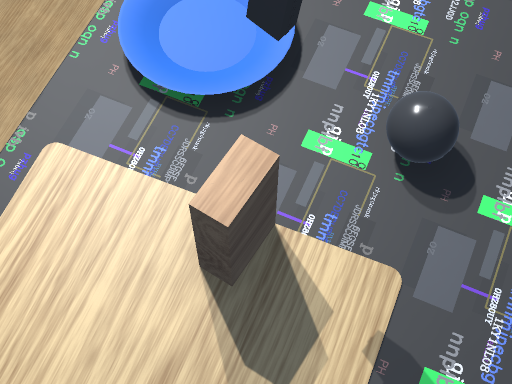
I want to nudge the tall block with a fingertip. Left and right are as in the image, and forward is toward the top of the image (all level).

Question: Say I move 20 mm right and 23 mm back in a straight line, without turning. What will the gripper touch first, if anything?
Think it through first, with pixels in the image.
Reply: Path of the gripper's tip: [270, 21] to [307, 55]
Height above the table: 199 mm to 199 mm
Nothing is in the way.
Answer: Nothing
